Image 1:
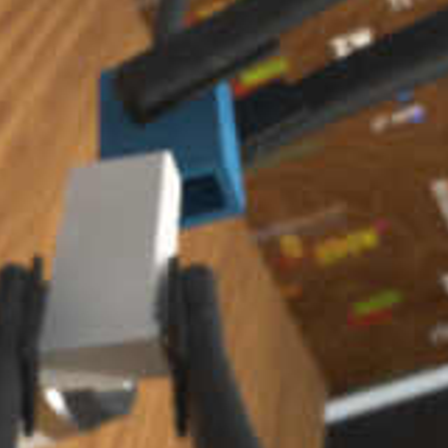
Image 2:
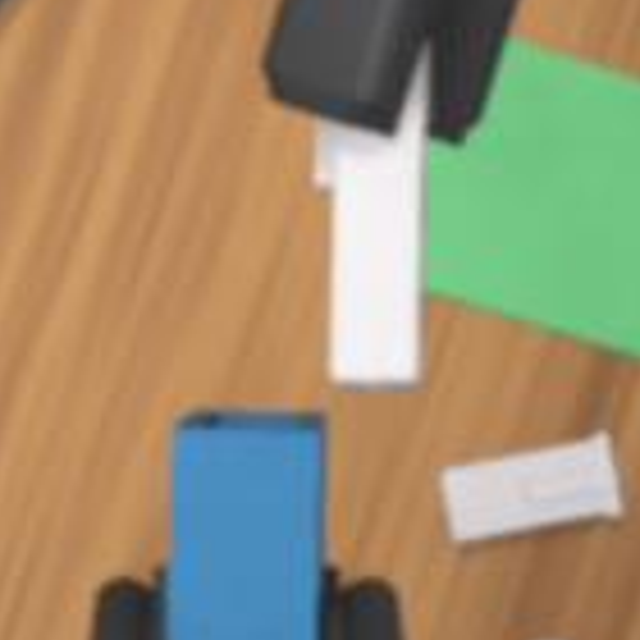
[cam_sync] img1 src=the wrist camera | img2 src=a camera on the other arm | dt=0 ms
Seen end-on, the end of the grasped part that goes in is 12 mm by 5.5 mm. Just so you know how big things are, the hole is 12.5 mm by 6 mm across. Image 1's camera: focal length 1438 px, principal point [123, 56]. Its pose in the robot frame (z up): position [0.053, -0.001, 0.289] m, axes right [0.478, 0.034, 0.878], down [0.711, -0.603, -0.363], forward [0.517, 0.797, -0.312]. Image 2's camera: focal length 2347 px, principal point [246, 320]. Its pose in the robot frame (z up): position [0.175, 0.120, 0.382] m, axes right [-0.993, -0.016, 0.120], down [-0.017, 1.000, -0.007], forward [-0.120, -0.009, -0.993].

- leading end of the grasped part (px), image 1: [124, 174]
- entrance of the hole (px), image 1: [171, 203]
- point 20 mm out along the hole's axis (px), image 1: [178, 327]
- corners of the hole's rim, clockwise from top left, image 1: [113, 197], [215, 172], [228, 208], [129, 232]
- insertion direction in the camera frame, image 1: [-0.01, -0.58, 0.81]
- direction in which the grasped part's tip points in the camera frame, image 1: [0.09, -0.61, 0.79]
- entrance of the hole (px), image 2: [253, 419]
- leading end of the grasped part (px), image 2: [376, 384]
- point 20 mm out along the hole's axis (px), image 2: [259, 104]
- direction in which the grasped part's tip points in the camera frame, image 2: [-0.03, 1.00, -0.06]
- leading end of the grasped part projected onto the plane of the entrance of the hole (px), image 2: [375, 418]
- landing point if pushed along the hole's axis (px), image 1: [124, 162]

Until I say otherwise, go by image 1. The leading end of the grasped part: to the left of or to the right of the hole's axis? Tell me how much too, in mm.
5.4 mm left

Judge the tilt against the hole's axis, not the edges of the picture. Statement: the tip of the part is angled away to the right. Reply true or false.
true

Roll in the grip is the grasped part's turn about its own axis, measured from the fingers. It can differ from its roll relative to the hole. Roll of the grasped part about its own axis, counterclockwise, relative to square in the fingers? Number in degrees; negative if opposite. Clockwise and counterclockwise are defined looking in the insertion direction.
17

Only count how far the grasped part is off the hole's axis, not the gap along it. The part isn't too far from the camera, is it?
No, it isn't.

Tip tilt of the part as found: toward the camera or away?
As found, the tip is tilted 2° toward the camera.

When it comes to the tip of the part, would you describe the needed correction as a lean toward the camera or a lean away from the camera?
Away
